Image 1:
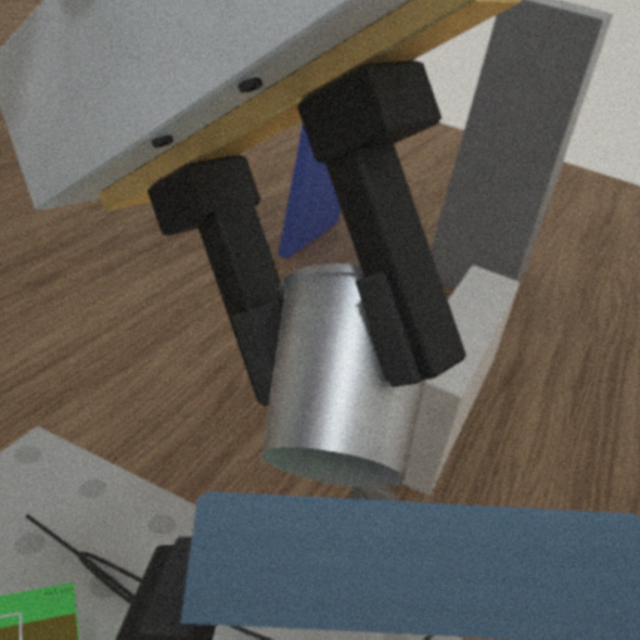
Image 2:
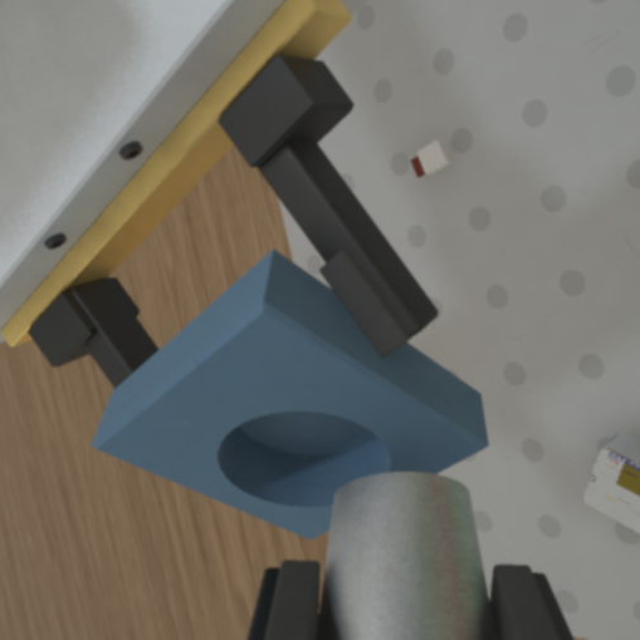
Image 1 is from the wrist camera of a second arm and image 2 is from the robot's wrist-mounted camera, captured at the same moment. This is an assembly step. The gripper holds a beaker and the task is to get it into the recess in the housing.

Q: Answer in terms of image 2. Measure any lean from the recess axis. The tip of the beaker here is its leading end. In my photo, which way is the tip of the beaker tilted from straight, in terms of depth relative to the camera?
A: Toward the camera

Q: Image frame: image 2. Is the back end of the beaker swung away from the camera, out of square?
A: Yes

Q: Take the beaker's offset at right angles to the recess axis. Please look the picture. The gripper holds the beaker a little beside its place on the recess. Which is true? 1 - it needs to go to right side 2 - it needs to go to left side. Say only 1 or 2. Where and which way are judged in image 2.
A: 2

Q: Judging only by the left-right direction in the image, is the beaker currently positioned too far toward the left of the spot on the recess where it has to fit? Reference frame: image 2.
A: No

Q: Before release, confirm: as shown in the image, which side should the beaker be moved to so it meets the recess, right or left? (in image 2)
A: Left
